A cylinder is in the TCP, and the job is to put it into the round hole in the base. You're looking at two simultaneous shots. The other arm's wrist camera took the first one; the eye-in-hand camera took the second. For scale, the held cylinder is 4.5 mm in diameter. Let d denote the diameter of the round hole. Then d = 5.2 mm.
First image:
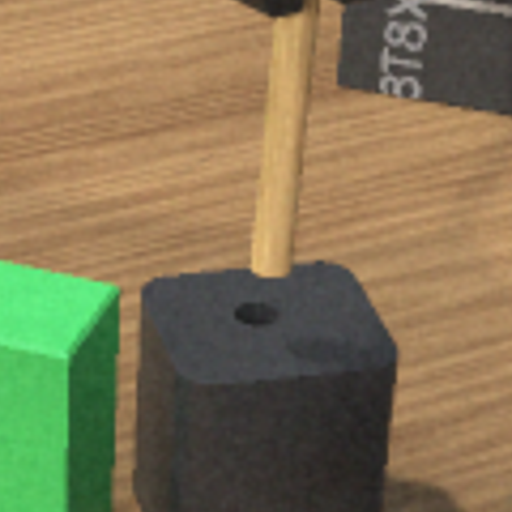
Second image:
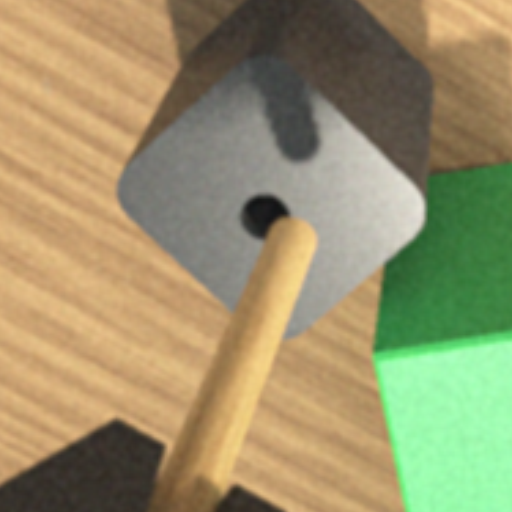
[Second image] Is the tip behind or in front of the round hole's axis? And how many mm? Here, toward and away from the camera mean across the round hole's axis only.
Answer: 4.4 mm in front

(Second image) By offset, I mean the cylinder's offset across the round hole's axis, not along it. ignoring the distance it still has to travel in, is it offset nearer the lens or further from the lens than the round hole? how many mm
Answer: nearer the lens, 4.4 mm

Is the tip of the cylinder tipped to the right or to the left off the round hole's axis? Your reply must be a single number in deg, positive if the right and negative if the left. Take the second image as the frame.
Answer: 5

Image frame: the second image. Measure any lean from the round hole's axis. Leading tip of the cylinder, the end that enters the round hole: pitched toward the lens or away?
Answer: Toward the lens

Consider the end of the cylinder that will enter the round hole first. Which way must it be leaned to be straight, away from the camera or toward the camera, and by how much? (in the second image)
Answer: Away from the camera, 2°

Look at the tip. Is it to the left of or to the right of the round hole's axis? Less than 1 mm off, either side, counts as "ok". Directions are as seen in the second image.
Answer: Right

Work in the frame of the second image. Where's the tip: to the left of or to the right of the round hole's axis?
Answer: Right
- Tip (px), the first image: (270, 270)
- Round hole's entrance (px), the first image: (256, 313)
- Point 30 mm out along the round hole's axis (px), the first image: (273, 73)
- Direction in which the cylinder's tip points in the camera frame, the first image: [-0.04, 0.88, 0.48]
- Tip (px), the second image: (293, 237)
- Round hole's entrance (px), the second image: (265, 217)
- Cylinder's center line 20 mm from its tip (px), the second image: (230, 389)
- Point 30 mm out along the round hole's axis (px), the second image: (197, 435)
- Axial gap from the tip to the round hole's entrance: 8.9 mm
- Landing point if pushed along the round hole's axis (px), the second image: (306, 186)
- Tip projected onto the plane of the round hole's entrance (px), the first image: (265, 339)
